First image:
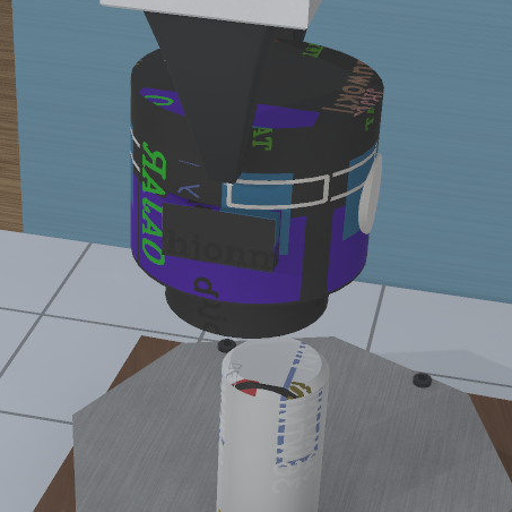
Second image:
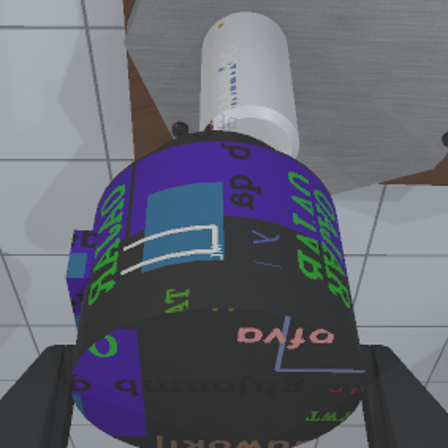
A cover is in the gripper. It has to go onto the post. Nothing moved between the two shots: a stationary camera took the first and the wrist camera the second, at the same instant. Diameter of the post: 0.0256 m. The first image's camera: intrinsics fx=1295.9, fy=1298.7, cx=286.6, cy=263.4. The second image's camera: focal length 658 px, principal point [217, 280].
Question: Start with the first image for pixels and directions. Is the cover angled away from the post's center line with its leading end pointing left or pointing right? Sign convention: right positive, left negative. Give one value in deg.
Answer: 0
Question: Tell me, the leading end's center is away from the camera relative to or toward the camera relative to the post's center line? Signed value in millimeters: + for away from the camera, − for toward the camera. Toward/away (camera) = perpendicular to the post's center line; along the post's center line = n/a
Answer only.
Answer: -7
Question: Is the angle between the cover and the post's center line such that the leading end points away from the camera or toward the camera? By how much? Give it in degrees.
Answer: 1 degree toward
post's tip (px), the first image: [276, 361]
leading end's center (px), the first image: [246, 295]
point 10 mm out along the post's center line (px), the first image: [278, 325]
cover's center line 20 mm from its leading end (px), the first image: [251, 215]
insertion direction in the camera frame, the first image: [-0.06, 0.87, 0.49]
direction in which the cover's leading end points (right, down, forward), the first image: [-0.06, 0.87, 0.48]
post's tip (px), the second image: [249, 152]
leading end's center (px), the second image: [215, 194]
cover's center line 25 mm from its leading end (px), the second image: [216, 280]
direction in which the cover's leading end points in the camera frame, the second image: [-0.01, -0.77, 0.64]
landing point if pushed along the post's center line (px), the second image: [215, 133]
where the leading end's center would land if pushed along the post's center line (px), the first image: [242, 377]
